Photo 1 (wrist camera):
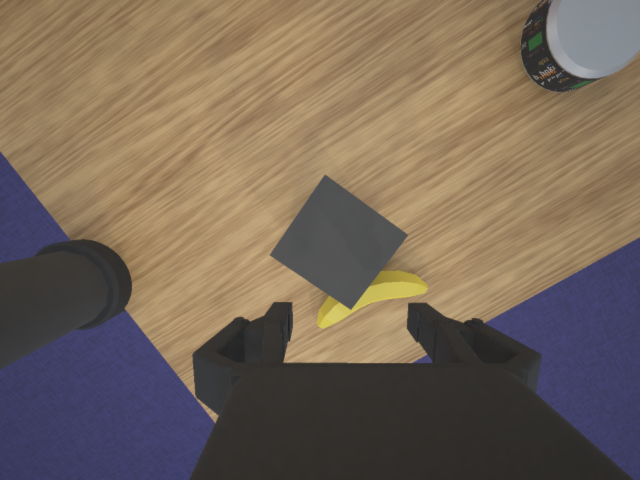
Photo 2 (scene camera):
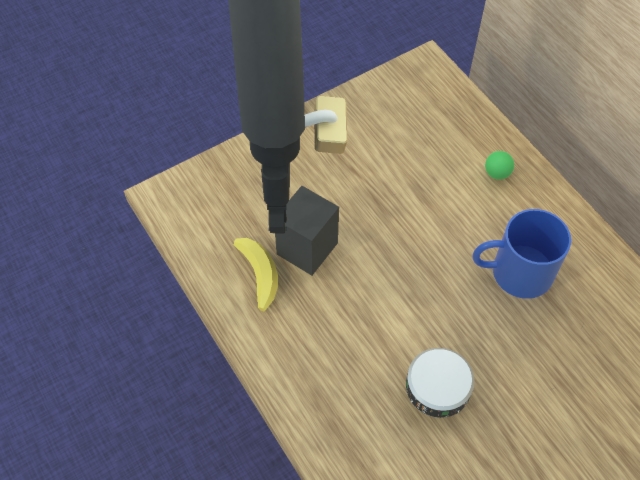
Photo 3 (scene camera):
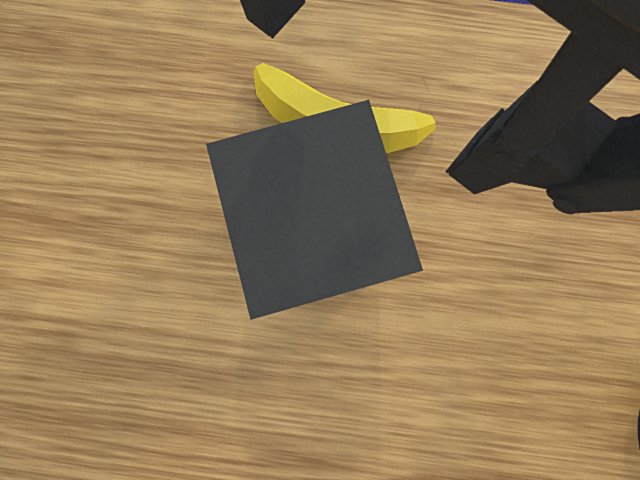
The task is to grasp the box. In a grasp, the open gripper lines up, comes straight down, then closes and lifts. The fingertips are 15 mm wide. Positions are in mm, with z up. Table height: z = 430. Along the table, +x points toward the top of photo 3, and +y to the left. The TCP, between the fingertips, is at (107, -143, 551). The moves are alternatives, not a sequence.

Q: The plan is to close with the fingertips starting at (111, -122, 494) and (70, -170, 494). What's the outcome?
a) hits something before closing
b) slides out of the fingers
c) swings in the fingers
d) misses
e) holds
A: a

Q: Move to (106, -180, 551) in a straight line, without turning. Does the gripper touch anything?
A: No

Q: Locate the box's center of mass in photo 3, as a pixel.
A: (314, 226)

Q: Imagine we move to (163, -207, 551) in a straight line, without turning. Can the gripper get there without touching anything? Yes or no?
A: Yes

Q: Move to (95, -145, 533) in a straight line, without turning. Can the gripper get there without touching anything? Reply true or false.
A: true
